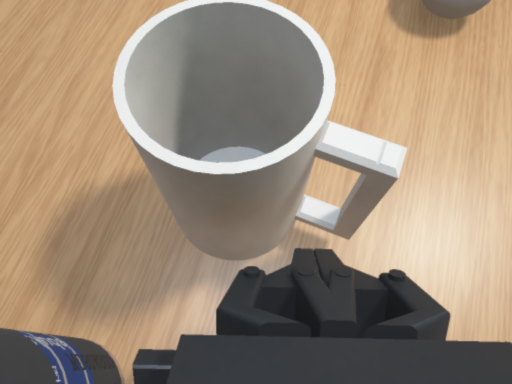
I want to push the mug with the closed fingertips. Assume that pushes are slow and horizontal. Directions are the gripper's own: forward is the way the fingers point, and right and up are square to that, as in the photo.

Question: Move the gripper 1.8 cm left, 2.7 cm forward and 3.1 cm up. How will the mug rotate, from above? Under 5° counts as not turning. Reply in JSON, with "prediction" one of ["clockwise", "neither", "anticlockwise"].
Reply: {"prediction": "neither"}

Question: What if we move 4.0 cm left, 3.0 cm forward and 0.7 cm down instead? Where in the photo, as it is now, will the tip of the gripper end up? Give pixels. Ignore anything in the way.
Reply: (205, 255)
